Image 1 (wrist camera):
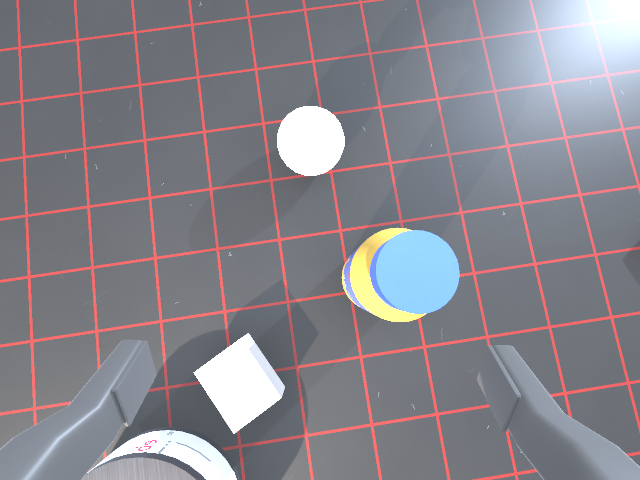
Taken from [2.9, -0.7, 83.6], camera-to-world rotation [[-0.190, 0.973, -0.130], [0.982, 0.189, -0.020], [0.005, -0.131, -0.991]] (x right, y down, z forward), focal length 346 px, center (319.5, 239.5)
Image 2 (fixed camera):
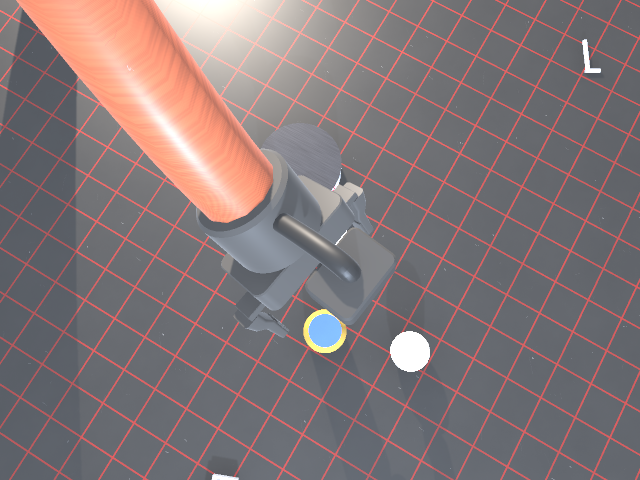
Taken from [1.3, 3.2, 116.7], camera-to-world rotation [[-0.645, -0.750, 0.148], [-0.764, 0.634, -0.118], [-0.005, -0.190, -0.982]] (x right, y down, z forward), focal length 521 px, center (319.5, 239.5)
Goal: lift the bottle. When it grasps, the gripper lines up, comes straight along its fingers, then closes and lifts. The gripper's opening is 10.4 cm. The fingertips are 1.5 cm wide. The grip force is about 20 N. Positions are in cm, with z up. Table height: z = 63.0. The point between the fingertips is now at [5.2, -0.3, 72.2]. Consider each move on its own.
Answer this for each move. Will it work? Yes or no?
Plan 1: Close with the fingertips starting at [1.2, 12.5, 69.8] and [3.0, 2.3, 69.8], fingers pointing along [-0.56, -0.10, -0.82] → No
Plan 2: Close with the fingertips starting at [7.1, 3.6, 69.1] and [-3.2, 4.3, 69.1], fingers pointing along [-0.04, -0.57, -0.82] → No
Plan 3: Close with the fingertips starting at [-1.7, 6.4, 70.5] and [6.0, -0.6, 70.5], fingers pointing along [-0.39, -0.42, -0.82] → Yes
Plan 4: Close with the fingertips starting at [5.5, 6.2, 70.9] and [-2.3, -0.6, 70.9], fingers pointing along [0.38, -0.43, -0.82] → Yes
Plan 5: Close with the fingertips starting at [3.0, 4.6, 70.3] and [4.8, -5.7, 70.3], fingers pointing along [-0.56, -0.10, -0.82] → No
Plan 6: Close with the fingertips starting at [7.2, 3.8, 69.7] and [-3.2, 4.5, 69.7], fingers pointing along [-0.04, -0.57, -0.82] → No
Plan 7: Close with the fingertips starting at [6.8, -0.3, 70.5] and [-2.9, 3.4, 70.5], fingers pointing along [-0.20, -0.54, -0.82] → Yes
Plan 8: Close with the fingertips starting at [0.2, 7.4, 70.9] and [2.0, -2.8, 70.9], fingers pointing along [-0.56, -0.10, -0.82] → Yes
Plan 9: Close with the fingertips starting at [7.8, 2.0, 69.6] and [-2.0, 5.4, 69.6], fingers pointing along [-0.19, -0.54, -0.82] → No
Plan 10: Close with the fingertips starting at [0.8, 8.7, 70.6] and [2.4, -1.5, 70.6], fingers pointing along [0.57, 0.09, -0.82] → Yes
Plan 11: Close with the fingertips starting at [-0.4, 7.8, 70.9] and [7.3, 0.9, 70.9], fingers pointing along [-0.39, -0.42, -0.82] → No
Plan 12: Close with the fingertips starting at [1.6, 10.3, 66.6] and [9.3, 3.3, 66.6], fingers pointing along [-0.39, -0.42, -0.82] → No
